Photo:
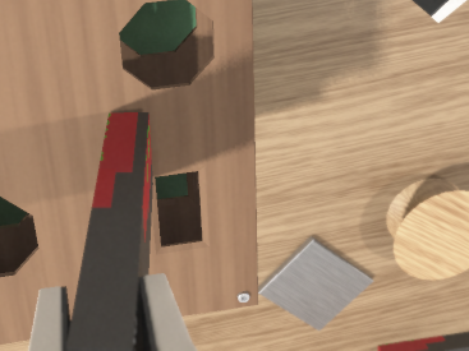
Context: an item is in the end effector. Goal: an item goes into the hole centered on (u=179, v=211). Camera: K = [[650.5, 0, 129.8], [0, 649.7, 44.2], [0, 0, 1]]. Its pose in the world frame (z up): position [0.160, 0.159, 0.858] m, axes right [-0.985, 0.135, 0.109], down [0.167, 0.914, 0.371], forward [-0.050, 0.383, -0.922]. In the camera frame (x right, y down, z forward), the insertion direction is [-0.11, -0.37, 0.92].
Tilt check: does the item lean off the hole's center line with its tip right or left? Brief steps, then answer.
Tip at (131, 148)
50 mm back along its center line: (119, 264)
If it were straight, that would be at (155, 258)
The difference has a component of 36.3 px left
At about 4.25 px/mm, that's 36.3 / 4.25 = 8.5 mm
Its tail end leans asin(8.5 / 50) = 10° that way, so its tip points right
=> right
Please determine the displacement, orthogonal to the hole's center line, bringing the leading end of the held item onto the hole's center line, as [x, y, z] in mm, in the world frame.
[-12.4, 27.5, 0.0]
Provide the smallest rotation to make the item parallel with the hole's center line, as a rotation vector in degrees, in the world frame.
[0, -10, 0]
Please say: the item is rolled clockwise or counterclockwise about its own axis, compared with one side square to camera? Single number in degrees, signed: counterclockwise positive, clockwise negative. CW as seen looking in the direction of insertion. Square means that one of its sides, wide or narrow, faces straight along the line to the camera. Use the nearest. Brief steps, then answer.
Across its tip, its midline runs from (111, 149) to (151, 148)
Square to the camera, that would run from (111, 146) to (151, 150)
So it's rolled about 9° counterclockwise
=> 9
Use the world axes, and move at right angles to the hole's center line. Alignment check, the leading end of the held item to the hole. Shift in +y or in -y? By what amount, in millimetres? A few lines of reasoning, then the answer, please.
Move right ≈ 9.8 mm, along [-1.00, -0.09, 0.00]
Move away from the camera ≈ 28.5 mm, along [-0.09, 1.00, 0.00]
y: 9.8 × -0.09 + 28.5 × 1.0 = 27.6 mm
=> +y, 27.6 mm
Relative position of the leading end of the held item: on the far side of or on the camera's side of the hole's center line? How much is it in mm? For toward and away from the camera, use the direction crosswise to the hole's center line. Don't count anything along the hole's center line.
camera's side, 28.5 mm
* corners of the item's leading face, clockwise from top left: (108, 112), (149, 111), (153, 183), (114, 183)
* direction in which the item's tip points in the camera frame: [0.06, -0.40, 0.91]
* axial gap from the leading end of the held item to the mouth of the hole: 1.4 mm
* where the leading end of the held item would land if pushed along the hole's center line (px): (130, 146)
